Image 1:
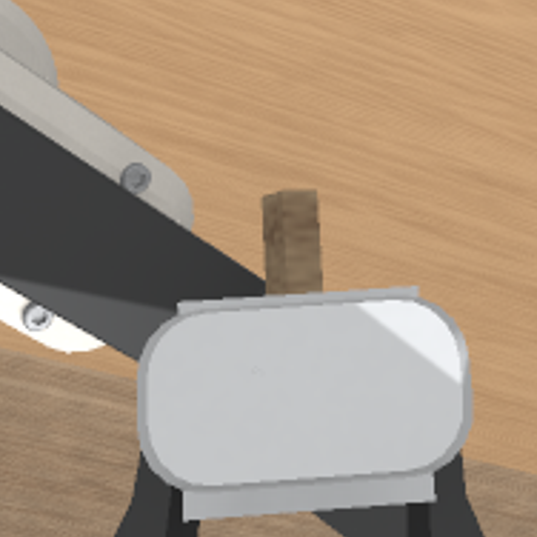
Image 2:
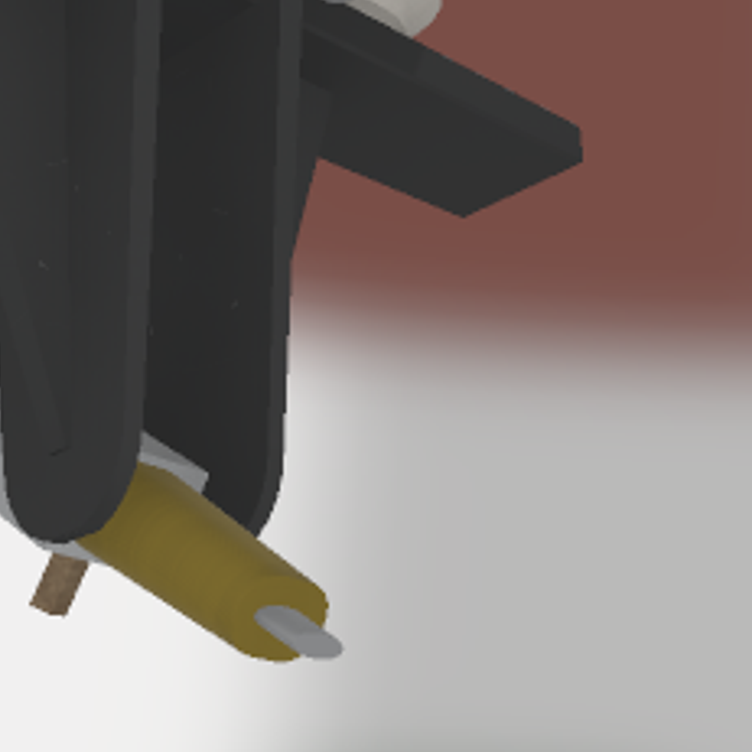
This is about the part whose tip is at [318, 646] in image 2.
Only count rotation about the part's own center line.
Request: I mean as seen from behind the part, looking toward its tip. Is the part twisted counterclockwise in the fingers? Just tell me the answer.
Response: Yes
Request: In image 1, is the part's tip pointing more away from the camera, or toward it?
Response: Away
